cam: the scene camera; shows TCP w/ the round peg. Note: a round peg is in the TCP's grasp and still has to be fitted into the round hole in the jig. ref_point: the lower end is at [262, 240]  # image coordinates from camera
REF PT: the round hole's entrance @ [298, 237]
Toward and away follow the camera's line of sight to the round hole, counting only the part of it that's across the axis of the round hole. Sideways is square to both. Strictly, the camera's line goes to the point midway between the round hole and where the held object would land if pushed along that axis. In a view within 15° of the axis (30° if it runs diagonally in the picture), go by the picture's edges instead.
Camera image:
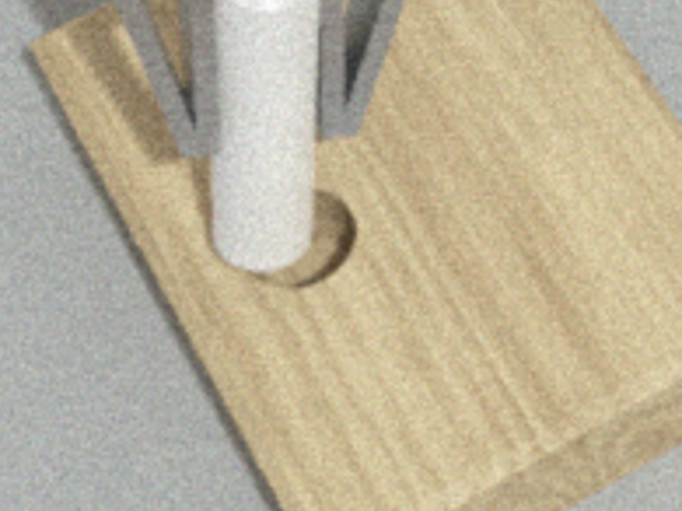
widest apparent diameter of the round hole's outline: 119 px
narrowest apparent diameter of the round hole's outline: 97 px
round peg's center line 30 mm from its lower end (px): [265, 56]
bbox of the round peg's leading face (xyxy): [225, 213, 299, 269]
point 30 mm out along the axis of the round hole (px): [236, 94]
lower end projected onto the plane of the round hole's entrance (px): [268, 254]
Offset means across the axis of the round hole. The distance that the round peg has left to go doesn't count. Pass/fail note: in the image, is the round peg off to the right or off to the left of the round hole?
Off to the left
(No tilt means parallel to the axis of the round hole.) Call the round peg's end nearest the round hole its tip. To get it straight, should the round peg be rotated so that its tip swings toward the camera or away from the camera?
Away from the camera
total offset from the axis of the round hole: 3.7 mm
